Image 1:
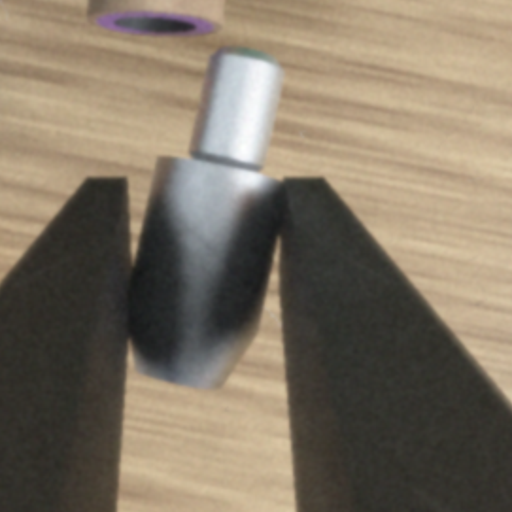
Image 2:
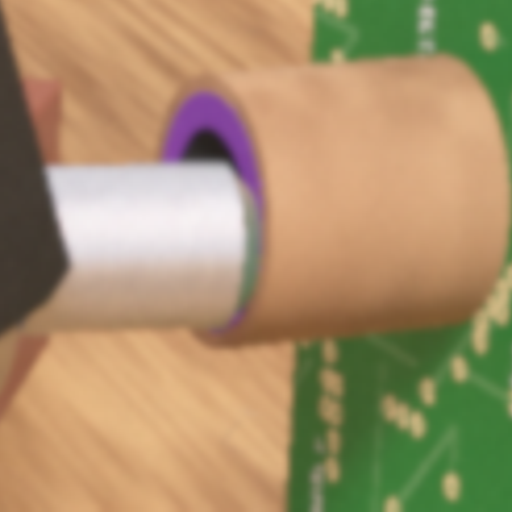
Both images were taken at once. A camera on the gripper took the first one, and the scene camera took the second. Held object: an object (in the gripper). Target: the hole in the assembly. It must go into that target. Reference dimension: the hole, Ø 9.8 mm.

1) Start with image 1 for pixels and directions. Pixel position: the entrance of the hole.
(155, 24)
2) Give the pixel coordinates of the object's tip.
(249, 53)
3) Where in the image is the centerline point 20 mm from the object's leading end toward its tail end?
(212, 221)
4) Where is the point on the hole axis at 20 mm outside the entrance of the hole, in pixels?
(147, 195)
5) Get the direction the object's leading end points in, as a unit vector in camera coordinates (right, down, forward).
[0.21, -0.98, 0.03]
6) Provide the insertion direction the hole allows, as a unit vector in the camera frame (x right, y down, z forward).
[0.04, -1.00, 0.00]
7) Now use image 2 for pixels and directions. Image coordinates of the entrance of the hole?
(210, 211)
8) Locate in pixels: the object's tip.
(244, 245)
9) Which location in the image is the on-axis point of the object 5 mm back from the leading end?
(155, 247)
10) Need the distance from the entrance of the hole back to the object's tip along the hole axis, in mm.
3
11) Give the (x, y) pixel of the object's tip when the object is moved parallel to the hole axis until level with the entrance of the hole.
(296, 239)
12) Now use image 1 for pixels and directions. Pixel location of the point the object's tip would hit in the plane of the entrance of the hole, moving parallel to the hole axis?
(250, 27)
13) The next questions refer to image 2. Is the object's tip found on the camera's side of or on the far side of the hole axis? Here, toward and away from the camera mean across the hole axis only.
camera's side
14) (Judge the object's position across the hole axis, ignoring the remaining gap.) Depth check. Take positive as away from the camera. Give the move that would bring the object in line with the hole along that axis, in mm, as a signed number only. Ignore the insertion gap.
+11
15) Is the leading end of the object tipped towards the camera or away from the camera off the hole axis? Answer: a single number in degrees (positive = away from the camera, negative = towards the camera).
-9.0
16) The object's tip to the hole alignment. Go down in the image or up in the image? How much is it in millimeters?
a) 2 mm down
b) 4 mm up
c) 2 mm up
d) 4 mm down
c
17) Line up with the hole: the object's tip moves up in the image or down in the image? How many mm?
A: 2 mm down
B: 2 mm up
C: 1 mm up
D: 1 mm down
B
